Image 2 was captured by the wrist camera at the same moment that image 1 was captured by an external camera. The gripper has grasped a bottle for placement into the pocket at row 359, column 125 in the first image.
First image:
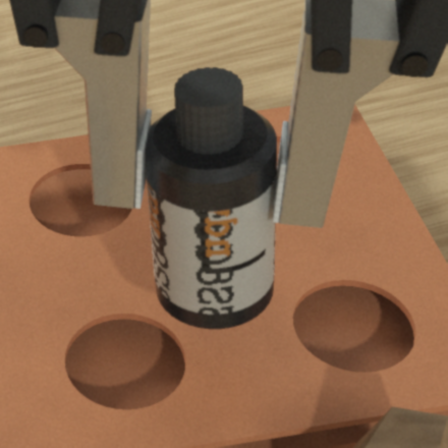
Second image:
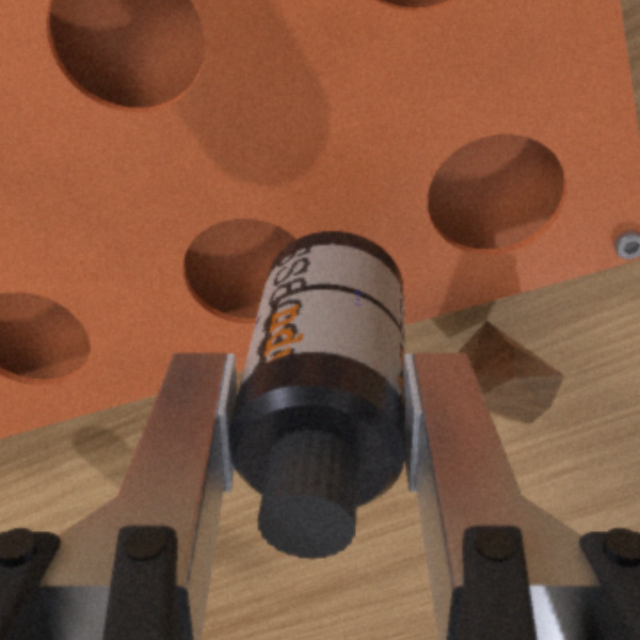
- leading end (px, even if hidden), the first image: [214, 291]
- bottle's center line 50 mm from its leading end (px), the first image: [209, 125]
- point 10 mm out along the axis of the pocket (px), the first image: [125, 333]
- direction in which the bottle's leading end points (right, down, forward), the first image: [0.14, 0.74, 0.66]
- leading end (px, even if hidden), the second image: [335, 284]
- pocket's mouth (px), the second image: [247, 273]
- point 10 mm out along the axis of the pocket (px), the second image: [244, 300]
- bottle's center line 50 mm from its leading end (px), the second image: [312, 473]
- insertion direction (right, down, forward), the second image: [0.00, -0.57, 0.82]
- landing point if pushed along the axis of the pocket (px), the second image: [334, 237]
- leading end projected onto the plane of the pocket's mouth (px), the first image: [209, 338]
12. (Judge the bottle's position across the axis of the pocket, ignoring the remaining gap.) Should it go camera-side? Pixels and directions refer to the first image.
Yes.
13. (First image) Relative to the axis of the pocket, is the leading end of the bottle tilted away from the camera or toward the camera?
toward
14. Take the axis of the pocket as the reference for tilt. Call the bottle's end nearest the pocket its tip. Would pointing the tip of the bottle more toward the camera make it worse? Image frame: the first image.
Yes
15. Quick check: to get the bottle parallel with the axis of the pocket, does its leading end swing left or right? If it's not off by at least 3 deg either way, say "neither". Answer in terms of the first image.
left
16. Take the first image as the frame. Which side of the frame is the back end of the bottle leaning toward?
Left
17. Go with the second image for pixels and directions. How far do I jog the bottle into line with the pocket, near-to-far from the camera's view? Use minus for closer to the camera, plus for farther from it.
+11 mm
